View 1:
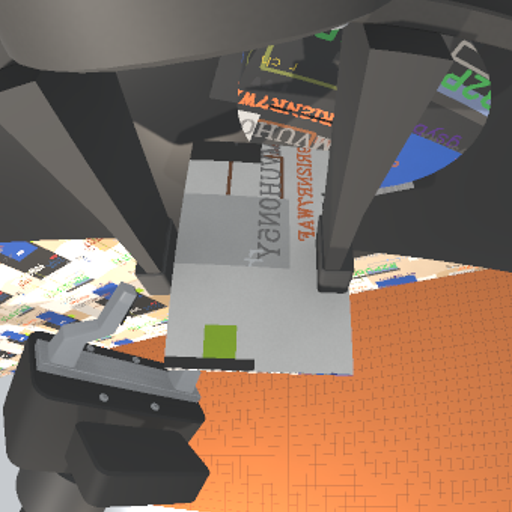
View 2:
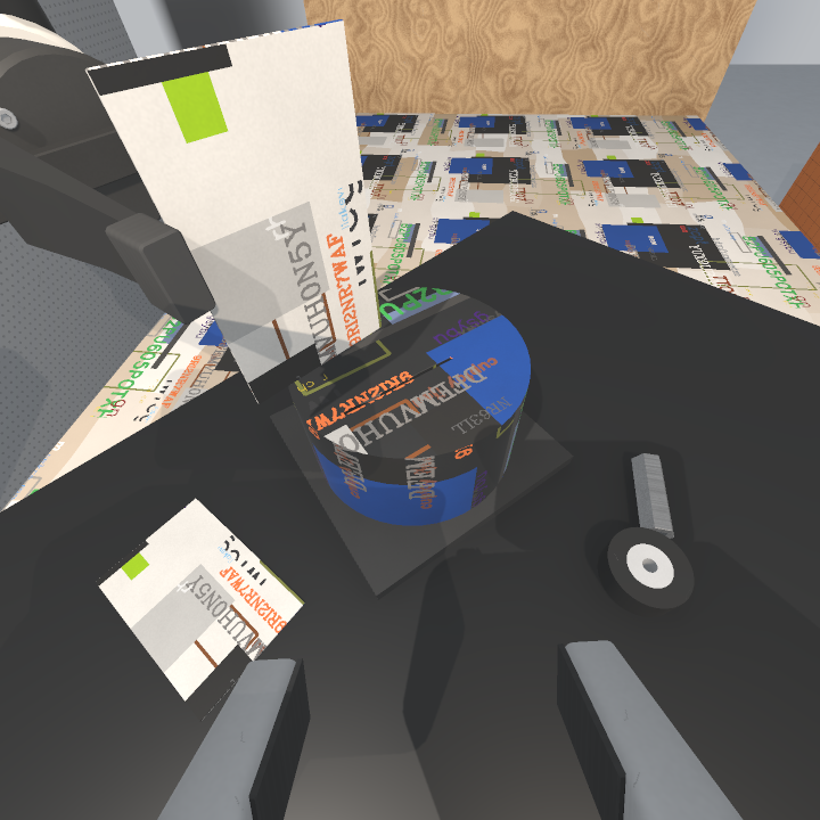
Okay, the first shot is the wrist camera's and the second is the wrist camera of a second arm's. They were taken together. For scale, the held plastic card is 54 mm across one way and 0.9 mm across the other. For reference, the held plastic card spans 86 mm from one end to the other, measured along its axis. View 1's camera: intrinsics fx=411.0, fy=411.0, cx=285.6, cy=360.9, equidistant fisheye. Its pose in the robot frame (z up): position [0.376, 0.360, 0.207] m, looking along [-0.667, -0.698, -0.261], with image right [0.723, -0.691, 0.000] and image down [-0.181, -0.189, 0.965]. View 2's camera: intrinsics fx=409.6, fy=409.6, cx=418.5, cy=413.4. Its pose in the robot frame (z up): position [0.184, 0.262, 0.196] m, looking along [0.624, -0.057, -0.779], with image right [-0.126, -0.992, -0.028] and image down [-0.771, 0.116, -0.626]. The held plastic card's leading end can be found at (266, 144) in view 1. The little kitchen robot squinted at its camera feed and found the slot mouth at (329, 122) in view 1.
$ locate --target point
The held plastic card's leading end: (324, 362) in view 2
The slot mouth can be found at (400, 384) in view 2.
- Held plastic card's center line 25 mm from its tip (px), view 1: (264, 195)
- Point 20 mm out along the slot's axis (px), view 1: (332, 153)
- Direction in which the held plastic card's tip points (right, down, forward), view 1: [0.00, -0.97, 0.26]
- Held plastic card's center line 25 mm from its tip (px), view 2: (307, 303)
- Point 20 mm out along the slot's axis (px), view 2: (397, 349)
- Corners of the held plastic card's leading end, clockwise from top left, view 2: (261, 401), (377, 327), (379, 328), (263, 402)
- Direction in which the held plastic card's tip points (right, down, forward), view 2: [0.03, 0.63, 0.78]
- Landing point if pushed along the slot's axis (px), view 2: (338, 410)
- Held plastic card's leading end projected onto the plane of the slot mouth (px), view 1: (268, 101)

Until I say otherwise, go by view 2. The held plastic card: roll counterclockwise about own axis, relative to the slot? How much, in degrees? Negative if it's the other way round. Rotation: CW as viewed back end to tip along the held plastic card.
10

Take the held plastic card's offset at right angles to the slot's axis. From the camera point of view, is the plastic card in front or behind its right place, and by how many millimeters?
In front, 8.4 mm

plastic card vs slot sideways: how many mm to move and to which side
27.3 mm, right

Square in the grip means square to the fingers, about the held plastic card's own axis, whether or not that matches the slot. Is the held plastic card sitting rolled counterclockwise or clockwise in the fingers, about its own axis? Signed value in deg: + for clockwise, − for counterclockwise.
8
